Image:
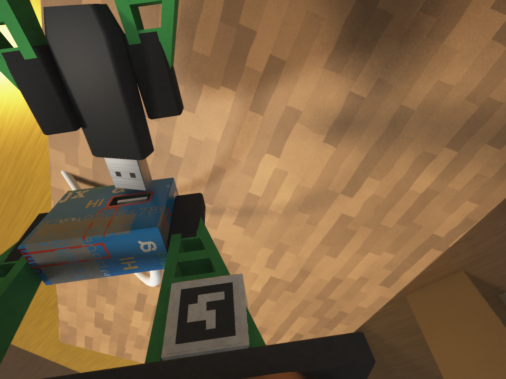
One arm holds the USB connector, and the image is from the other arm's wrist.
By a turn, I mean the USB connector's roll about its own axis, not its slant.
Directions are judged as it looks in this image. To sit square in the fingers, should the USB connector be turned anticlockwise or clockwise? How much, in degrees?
20° anticlockwise

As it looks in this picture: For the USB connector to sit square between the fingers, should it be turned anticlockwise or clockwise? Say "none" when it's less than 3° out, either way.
Anticlockwise
